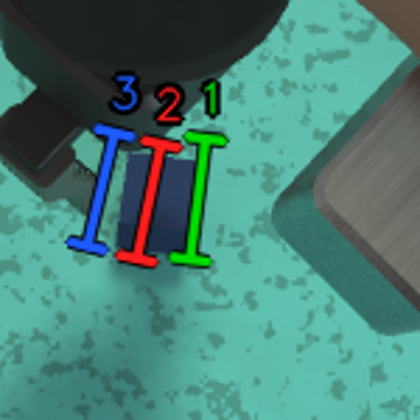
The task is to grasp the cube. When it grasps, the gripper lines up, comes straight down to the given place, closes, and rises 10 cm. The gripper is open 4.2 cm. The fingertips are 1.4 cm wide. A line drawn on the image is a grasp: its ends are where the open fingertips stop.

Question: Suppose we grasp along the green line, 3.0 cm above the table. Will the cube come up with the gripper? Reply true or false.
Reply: false
